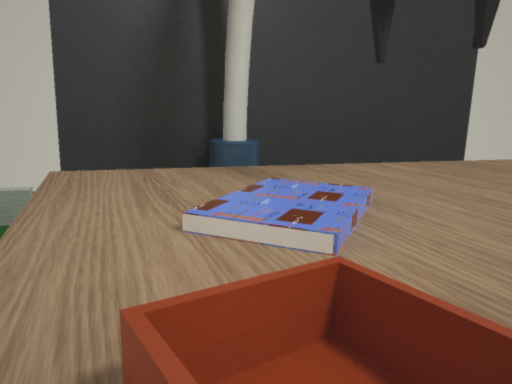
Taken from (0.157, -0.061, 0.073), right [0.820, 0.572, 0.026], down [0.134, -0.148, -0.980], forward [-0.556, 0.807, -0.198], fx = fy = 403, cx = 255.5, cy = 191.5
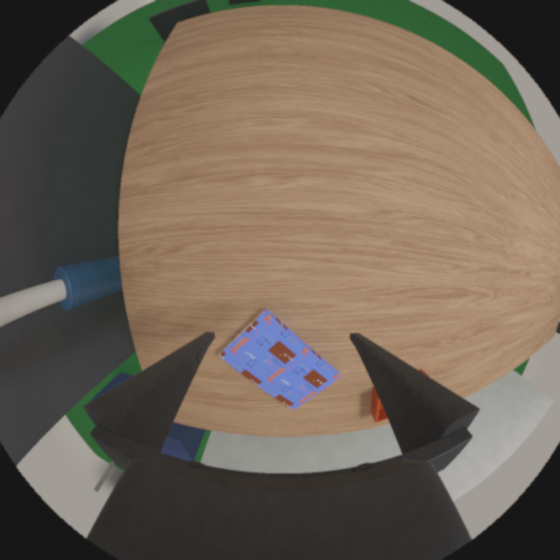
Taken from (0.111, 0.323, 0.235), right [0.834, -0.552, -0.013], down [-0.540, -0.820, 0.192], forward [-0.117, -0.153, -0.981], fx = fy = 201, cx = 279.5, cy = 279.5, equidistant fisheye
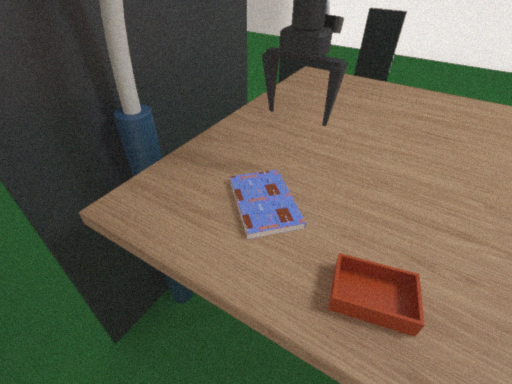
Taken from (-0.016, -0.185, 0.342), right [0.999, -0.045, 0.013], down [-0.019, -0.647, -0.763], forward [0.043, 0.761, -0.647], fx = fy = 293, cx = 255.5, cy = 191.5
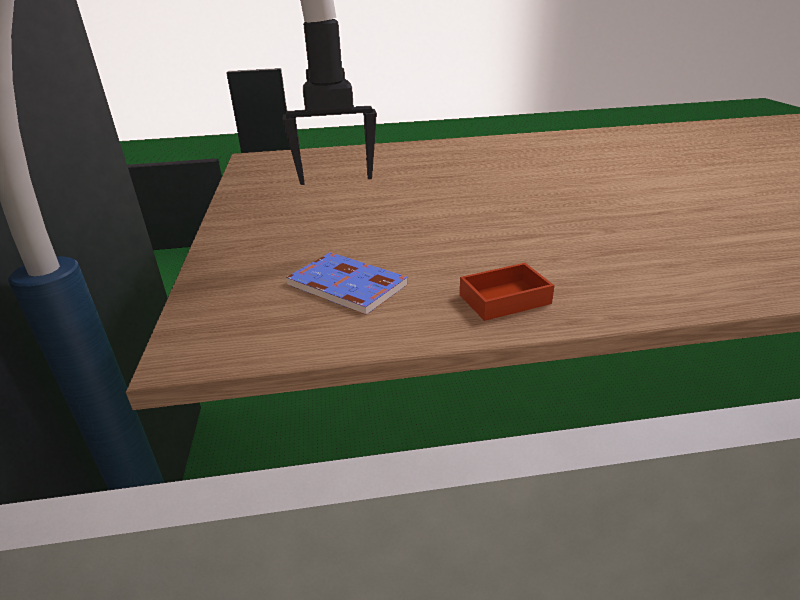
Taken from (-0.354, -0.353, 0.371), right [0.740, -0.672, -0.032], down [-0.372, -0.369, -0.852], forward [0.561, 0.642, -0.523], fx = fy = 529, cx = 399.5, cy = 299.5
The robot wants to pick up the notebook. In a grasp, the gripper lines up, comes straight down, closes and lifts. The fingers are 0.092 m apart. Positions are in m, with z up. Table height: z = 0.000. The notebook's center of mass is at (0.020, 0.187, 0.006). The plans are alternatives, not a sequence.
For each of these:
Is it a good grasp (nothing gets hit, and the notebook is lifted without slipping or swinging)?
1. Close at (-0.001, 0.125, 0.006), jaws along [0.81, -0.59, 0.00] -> No.
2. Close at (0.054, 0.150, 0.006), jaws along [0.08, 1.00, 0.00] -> No.
